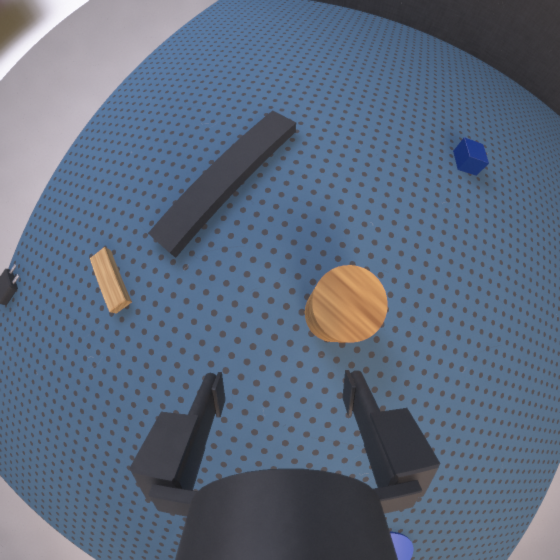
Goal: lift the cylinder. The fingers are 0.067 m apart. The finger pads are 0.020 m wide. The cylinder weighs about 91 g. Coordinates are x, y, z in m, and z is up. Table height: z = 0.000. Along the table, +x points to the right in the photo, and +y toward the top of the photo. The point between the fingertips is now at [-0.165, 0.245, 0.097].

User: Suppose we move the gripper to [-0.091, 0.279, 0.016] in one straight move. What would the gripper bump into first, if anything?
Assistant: The cylinder

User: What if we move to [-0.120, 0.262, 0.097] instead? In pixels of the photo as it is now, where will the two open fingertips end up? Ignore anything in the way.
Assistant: [303, 358] and [414, 350]

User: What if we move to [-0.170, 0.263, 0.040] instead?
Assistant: [231, 350] and [319, 349]

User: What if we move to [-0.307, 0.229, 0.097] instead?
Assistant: [44, 382] and [111, 397]

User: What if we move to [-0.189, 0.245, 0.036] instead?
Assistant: [209, 372] and [295, 372]

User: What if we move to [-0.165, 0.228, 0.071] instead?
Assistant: [232, 405] and [334, 403]

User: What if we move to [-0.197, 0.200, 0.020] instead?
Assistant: [206, 420] and [284, 422]

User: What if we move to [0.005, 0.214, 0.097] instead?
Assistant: [483, 412] and [540, 392]

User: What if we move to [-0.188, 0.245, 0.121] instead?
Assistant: [168, 389] and [305, 394]
